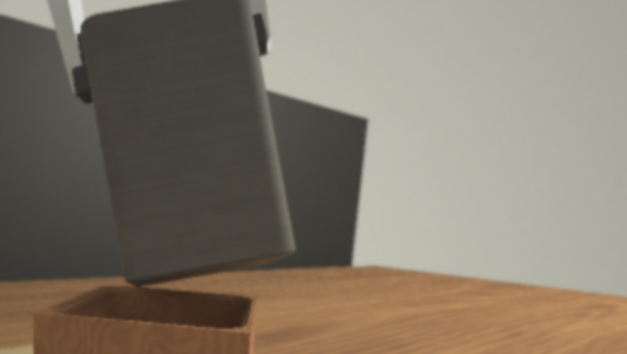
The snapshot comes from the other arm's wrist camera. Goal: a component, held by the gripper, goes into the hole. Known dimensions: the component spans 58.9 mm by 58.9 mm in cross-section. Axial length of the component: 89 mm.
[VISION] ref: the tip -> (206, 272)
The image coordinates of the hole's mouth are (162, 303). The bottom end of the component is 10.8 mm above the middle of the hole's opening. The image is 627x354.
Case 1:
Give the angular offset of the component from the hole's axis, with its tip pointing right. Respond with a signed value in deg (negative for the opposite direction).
+13

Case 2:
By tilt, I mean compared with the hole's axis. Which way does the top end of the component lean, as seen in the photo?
Left

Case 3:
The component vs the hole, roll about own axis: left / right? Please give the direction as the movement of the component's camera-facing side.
right

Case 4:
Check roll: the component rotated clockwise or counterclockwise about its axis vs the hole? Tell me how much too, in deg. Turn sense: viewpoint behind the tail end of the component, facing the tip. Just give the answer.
12 degrees counterclockwise

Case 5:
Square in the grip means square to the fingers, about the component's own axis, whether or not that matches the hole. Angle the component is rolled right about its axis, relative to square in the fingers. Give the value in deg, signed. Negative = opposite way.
+12

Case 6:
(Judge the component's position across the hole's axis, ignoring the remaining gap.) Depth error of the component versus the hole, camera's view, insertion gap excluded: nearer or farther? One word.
farther

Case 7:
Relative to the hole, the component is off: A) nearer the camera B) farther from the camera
B

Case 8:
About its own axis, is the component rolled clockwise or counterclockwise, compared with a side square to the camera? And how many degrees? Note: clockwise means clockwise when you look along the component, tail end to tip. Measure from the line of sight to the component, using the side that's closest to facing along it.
4 degrees counterclockwise

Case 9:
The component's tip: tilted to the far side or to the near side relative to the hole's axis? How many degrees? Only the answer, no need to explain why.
10 degrees to the near side

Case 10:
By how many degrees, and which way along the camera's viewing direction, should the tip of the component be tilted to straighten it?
10° away from the camera
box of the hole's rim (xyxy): [49, 285, 248, 329]
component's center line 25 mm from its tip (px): (194, 209)
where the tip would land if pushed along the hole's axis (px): (204, 299)
